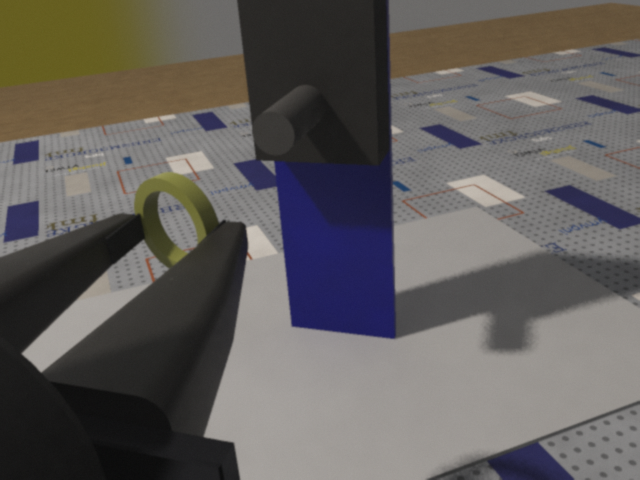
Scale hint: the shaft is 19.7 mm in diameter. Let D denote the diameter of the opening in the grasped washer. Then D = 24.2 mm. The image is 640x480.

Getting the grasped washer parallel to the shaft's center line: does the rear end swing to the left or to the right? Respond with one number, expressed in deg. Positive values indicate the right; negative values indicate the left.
18
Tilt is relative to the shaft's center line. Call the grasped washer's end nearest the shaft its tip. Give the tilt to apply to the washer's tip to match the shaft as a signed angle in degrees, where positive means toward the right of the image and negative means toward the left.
-18°
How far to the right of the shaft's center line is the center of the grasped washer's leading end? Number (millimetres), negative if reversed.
3.8
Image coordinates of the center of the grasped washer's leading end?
(184, 220)
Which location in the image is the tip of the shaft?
(273, 133)
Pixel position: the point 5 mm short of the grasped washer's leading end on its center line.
(172, 226)
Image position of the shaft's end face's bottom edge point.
(273, 155)
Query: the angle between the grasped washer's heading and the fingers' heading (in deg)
18
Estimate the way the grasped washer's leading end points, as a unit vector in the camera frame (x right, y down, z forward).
[0.58, -0.39, 0.72]
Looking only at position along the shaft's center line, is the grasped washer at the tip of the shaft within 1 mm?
no
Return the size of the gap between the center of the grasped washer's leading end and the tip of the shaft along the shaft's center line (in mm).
88.3
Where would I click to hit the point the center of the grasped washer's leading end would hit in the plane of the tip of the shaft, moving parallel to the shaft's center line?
(281, 134)
